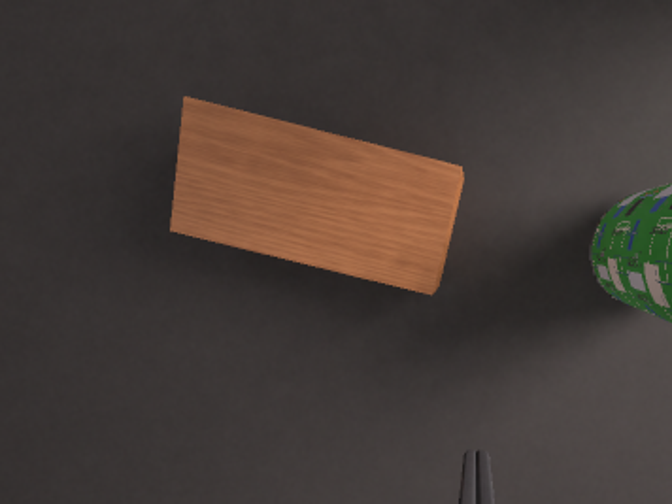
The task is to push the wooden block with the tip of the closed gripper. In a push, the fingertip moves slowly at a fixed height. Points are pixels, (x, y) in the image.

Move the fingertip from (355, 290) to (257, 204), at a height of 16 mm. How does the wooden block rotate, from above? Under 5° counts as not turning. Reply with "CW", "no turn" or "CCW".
CW
